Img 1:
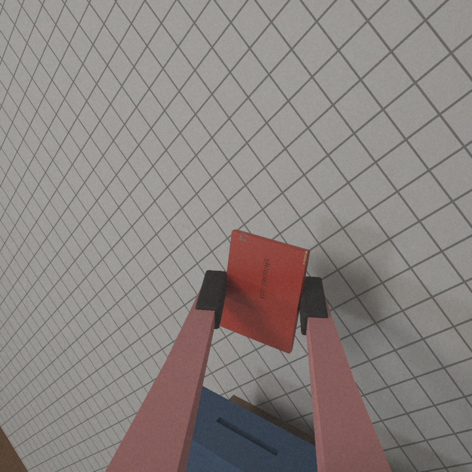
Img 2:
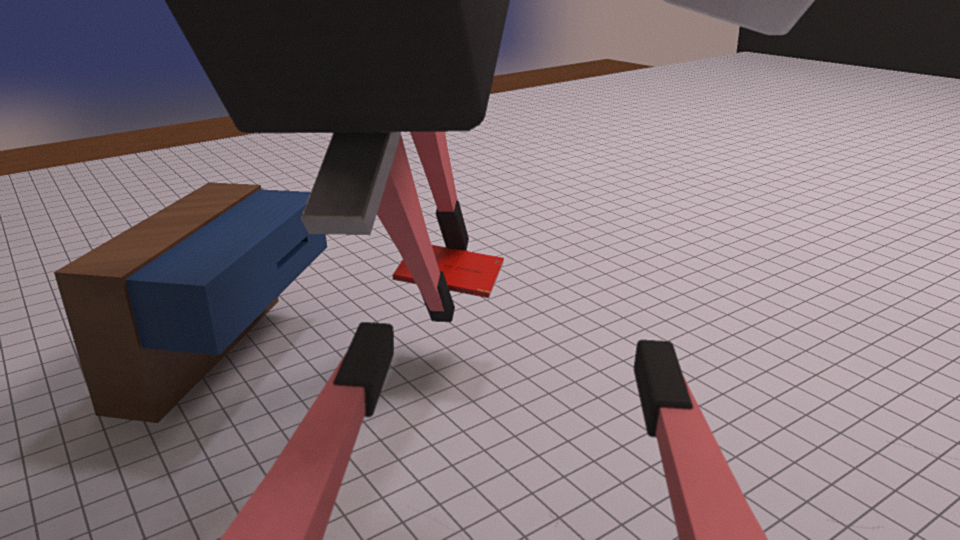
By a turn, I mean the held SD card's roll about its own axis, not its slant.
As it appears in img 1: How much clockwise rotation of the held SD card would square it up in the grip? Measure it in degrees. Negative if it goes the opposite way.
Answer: -25.5

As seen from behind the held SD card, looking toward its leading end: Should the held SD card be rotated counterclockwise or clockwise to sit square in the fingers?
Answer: counterclockwise
